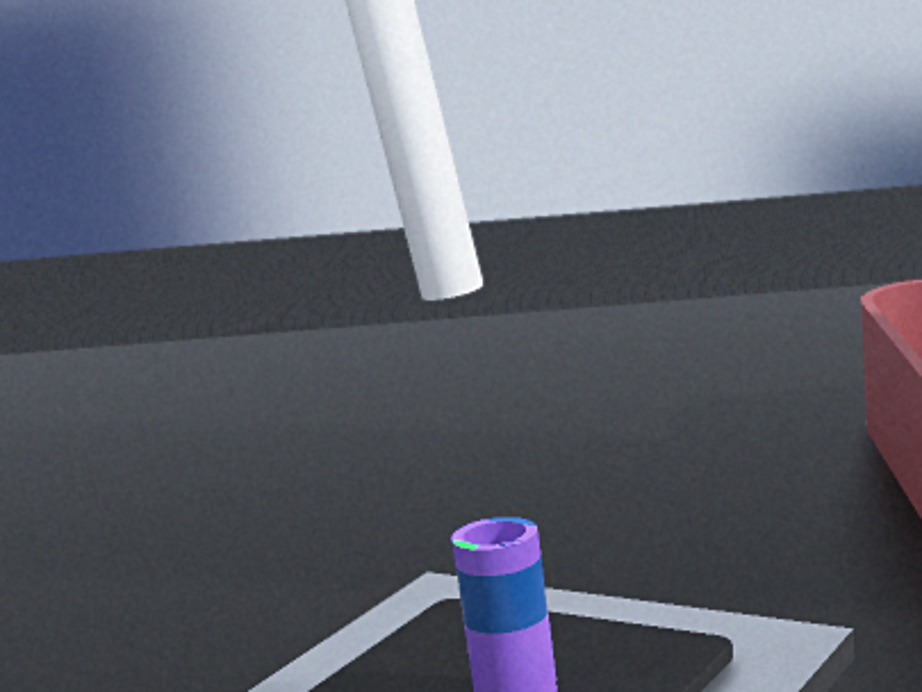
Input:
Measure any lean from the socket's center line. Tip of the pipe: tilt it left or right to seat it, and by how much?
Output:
Left by 6.2°
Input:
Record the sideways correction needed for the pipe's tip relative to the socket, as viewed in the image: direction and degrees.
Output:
Left, 6.2°
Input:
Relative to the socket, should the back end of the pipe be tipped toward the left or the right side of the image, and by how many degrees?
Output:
Toward the right side, 6.2 degrees
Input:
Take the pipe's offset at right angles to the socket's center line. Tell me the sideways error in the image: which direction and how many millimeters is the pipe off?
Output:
Left, 1 mm
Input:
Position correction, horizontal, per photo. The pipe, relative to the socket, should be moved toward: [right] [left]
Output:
Right
